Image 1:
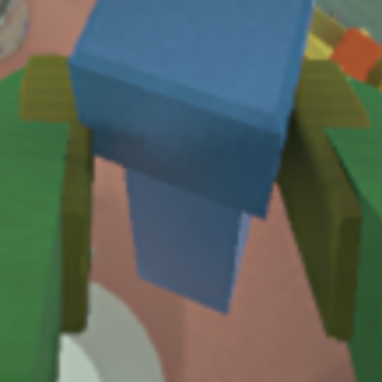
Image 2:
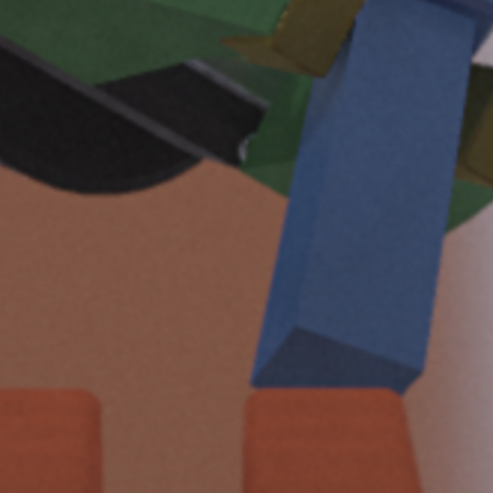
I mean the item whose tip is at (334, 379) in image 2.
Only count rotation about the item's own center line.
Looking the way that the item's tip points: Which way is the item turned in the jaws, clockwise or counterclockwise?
clockwise
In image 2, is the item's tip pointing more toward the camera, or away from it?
toward
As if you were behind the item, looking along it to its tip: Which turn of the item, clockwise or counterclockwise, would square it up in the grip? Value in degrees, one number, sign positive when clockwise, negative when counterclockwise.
-21
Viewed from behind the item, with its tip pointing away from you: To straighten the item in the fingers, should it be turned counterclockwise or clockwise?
counterclockwise
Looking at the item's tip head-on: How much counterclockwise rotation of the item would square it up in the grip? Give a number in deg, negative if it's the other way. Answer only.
-21
